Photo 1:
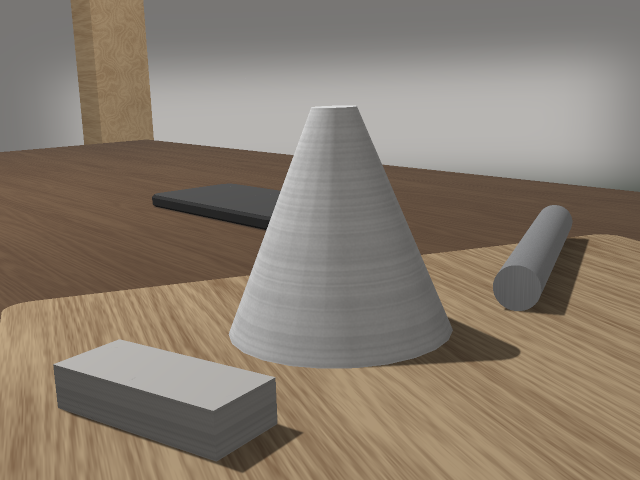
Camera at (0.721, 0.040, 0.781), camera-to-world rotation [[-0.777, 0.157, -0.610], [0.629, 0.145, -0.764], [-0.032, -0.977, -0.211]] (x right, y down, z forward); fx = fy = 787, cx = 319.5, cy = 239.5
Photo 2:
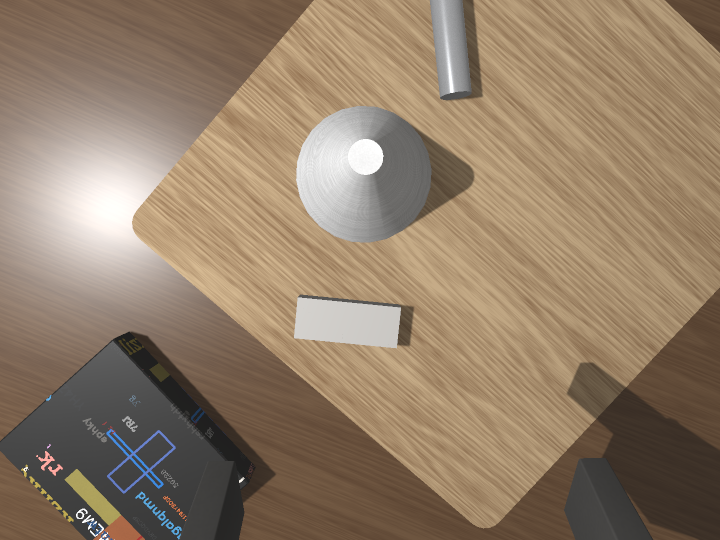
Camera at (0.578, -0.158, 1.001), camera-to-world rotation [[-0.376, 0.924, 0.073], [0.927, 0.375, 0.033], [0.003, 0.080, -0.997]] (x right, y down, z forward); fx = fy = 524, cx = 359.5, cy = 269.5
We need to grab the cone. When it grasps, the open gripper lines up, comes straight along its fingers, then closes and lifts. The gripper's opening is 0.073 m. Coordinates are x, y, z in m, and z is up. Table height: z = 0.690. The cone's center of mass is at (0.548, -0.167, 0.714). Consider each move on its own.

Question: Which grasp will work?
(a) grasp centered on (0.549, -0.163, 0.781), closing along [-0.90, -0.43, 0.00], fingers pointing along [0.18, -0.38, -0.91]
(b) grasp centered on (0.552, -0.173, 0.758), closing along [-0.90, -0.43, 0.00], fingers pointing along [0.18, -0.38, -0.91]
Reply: (b)

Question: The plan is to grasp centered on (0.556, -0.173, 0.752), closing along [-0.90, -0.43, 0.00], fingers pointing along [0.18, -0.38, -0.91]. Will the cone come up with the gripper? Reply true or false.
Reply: true

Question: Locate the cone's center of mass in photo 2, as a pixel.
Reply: (364, 170)

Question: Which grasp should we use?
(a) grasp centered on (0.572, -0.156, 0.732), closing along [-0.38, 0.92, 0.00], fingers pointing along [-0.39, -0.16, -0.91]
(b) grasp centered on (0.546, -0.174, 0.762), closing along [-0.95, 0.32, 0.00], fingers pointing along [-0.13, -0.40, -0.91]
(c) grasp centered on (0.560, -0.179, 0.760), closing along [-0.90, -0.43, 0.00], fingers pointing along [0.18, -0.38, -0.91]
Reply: (b)
